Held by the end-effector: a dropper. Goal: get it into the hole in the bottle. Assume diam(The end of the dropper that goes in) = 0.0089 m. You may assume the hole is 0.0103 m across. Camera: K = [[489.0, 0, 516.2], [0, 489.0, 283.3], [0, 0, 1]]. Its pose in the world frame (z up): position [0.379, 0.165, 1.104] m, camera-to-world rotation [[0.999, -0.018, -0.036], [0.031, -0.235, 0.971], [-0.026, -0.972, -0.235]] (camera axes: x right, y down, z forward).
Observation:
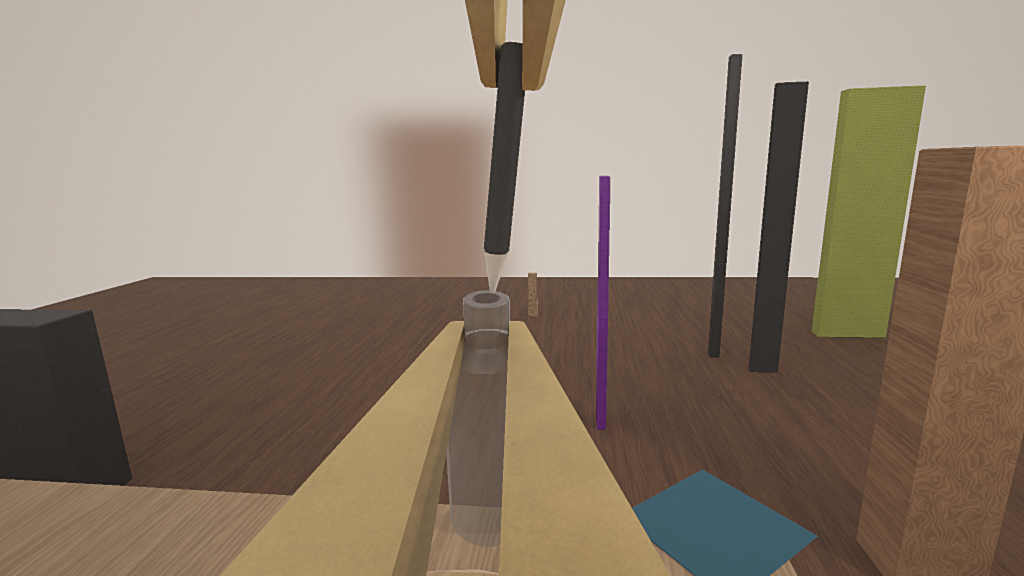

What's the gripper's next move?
Swing the dropper's rear end 6.1° left and 3.6° toward the camera, pivoting on its tip. Shift the dropper 2.4 mm left and 5.4 mm toward the camera. Then slide it straight in.
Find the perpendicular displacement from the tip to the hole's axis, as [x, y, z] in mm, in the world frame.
[-1.9, -5.5, -0.6]
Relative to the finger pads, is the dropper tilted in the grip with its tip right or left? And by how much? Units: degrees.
0.0°
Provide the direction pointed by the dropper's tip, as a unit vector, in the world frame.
[-0.13, 0.04, -0.99]
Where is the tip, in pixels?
[492, 292]
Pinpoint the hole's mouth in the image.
[486, 298]
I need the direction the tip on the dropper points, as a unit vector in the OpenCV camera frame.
[-0.10, 0.96, 0.28]
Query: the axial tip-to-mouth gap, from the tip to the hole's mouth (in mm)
0.2 mm
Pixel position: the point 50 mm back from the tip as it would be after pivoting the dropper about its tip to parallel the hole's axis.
[489, 155]
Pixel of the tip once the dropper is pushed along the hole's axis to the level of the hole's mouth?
[492, 292]
